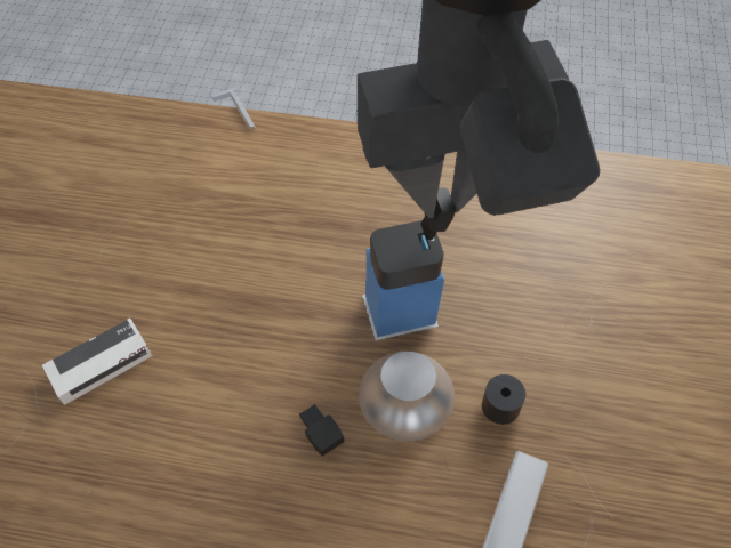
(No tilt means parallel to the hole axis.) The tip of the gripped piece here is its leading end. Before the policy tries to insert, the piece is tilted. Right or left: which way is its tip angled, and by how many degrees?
Left, 15 degrees

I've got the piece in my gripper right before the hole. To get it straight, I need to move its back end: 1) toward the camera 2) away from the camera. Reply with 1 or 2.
1

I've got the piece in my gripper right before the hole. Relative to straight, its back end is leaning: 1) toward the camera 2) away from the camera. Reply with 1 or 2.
2
